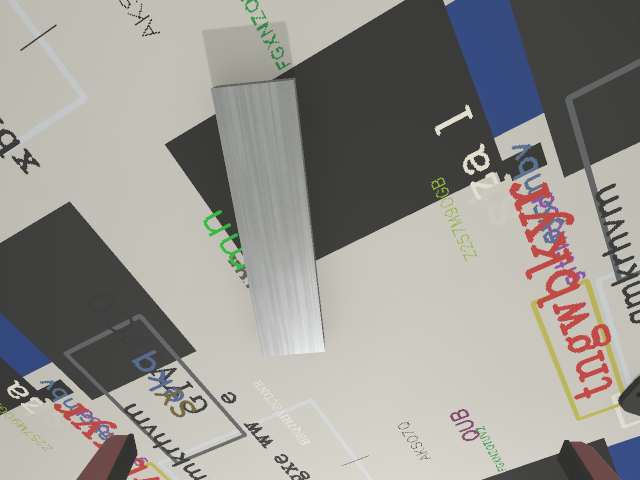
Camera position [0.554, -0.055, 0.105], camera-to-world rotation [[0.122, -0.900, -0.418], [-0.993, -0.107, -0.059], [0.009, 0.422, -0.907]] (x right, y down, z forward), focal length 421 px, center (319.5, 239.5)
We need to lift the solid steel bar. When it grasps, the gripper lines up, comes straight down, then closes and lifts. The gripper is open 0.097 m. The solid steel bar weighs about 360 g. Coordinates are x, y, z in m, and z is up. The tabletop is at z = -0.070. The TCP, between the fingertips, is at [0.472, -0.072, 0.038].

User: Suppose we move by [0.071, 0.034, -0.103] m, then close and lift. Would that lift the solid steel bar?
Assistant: No.
